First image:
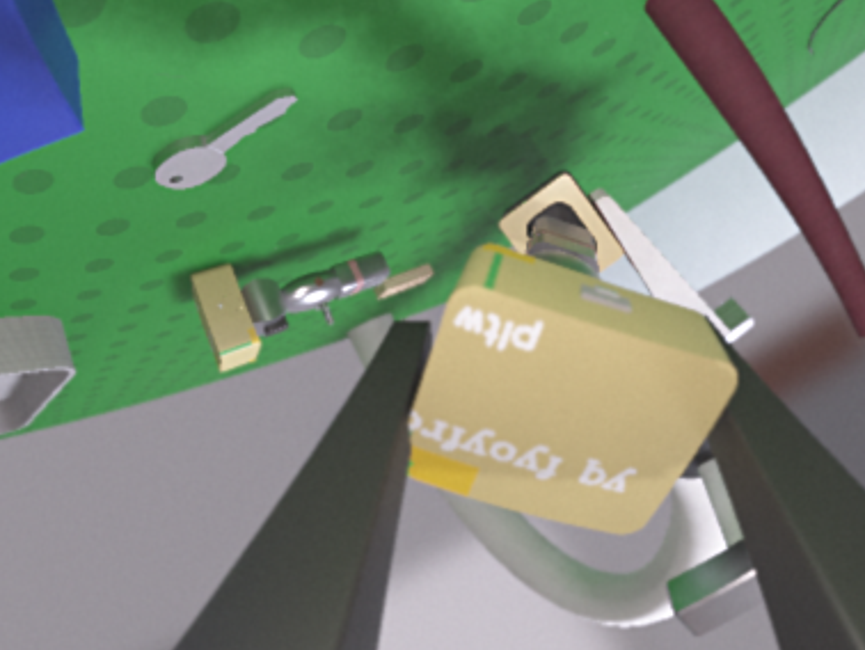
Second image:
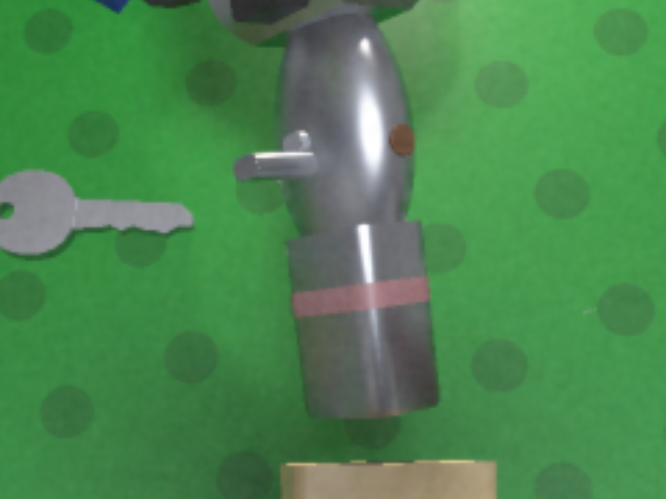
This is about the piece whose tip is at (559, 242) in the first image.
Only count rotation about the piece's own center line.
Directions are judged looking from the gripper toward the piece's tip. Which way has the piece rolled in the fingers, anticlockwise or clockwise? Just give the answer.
clockwise

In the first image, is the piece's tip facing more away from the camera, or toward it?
away

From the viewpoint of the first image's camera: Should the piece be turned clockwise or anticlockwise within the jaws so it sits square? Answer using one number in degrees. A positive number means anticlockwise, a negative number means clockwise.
+19

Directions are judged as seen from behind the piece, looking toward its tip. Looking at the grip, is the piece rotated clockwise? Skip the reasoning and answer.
yes
